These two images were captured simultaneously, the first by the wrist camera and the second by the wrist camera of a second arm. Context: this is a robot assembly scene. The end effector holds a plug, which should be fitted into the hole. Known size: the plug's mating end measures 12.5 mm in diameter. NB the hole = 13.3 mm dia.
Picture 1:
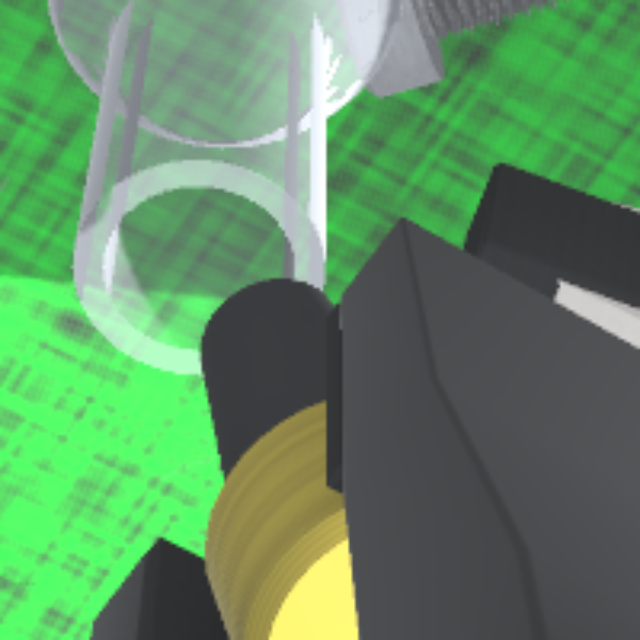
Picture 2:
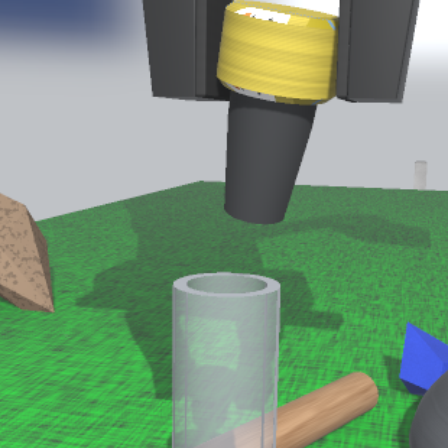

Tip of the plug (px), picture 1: (271, 343)
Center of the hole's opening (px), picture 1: (199, 269)
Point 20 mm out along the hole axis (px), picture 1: (182, 451)
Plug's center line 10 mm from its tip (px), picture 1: (310, 429)
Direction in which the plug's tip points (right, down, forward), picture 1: [-0.27, -0.30, 0.92]
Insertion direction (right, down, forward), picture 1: [-0.01, -0.36, 0.93]
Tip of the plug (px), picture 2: (254, 212)
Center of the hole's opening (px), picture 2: (226, 283)
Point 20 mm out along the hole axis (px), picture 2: (229, 160)
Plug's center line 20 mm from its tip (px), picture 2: (276, 83)
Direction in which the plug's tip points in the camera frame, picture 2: [-0.15, 0.91, 0.38]
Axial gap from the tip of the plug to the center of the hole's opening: 12.4 mm
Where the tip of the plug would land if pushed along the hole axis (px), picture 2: (252, 290)
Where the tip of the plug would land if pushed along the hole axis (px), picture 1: (275, 237)

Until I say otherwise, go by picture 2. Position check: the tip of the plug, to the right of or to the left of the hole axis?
Right

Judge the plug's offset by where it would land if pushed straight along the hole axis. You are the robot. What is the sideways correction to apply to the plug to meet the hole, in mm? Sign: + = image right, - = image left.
-4.1 mm

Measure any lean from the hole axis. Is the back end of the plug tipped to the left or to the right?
right

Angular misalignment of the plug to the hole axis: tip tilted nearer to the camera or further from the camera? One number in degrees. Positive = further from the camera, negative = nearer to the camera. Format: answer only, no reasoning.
14

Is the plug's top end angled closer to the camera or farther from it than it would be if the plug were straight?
It's angled closer to the camera.

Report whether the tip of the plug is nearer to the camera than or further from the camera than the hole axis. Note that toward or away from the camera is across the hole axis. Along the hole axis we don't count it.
Nearer
